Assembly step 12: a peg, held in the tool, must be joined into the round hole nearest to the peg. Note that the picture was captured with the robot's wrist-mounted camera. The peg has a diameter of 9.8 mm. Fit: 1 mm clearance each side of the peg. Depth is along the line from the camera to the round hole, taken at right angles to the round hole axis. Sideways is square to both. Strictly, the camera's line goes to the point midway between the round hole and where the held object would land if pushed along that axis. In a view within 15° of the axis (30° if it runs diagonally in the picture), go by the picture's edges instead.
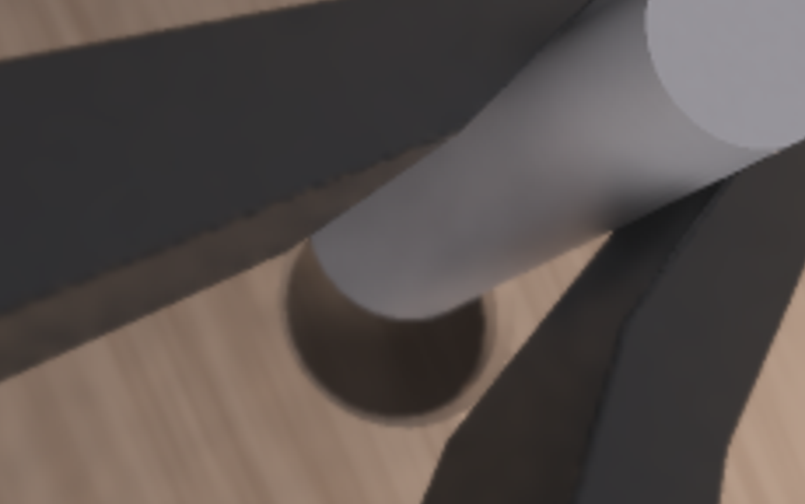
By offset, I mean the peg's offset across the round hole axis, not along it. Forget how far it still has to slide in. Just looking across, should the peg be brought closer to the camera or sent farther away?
farther away
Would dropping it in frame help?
Yes
